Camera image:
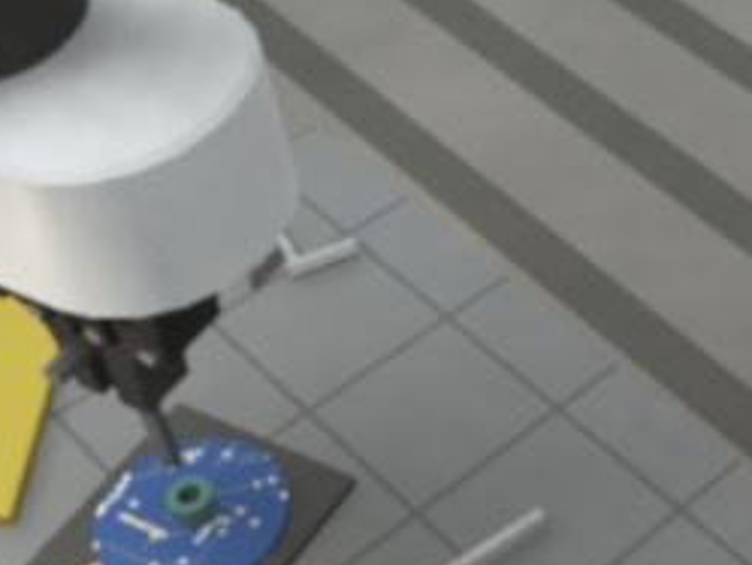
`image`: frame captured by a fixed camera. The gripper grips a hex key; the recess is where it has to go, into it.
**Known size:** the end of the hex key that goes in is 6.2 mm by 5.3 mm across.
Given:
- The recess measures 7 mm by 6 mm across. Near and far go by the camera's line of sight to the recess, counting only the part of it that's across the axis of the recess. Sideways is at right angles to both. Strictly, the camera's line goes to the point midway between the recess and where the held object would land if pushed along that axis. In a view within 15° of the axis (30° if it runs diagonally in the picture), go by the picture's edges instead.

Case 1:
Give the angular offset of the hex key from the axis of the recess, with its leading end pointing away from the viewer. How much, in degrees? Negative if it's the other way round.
0

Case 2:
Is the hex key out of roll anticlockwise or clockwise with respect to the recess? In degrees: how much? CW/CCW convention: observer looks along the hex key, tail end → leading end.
Hard to tell from this view: somewhere between 22 deg clockwise and 18 deg anticlockwise. A closer look or another angle would help.

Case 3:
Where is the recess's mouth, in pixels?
(188, 494)

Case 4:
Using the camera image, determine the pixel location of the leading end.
(172, 462)

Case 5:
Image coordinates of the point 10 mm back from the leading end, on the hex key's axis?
(162, 438)

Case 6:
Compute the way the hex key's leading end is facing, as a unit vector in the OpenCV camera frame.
[-0.01, 0.69, 0.72]

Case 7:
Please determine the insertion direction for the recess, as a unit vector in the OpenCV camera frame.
[-0.01, 0.69, 0.72]

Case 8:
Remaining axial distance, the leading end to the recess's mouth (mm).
14.9 mm

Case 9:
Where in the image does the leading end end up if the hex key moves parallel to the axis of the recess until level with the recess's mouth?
(187, 496)

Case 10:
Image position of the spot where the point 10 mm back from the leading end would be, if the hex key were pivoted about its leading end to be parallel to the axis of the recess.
(162, 438)
